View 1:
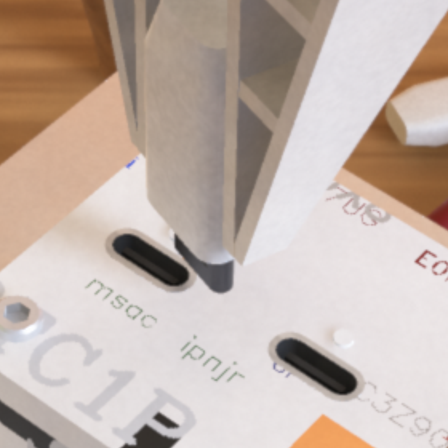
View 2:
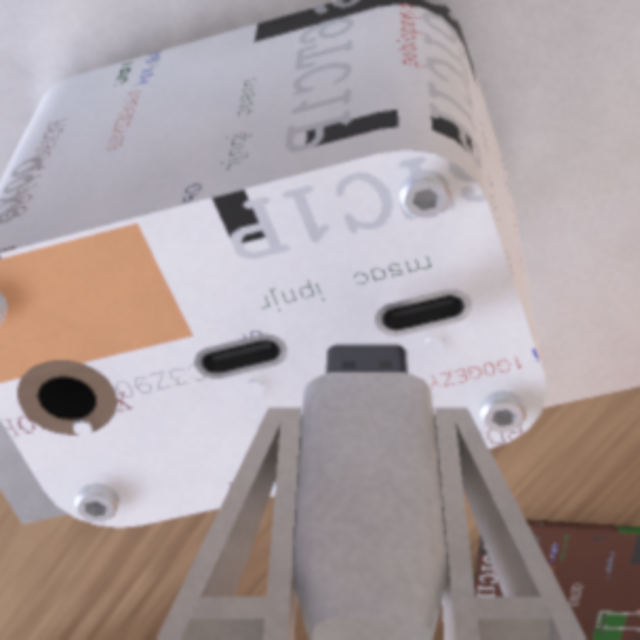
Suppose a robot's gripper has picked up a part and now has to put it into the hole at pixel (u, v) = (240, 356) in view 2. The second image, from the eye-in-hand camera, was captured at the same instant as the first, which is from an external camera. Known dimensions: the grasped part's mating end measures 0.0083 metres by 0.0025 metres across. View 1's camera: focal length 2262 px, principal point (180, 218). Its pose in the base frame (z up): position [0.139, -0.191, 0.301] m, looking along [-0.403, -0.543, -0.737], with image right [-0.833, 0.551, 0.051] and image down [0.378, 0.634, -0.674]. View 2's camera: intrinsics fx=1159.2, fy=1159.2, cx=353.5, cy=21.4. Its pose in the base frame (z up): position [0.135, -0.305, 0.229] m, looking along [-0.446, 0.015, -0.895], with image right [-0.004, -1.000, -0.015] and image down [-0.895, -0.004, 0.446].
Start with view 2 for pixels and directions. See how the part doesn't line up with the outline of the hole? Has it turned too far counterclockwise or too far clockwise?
clockwise
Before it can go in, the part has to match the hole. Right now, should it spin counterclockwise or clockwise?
counterclockwise
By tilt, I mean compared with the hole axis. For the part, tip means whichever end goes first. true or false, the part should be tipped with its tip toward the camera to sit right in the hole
true
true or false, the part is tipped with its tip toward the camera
false
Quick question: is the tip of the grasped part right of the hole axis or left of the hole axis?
right
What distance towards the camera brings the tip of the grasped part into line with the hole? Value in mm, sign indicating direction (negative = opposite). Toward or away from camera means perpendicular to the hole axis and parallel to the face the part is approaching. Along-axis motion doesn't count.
-5
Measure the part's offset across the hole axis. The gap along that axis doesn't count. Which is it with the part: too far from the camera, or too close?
Too close to the camera, 5 mm.
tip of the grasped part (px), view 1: (203, 265)
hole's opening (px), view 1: (316, 366)
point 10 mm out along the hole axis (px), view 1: (326, 298)
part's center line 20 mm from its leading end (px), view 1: (206, 120)
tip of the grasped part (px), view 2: (366, 352)
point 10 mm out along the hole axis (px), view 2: (230, 427)
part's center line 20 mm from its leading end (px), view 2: (369, 506)
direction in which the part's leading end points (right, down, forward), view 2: [0.00, -0.41, 0.91]
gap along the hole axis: 4 mm
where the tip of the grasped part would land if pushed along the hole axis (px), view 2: (366, 327)
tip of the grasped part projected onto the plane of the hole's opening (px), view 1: (201, 290)
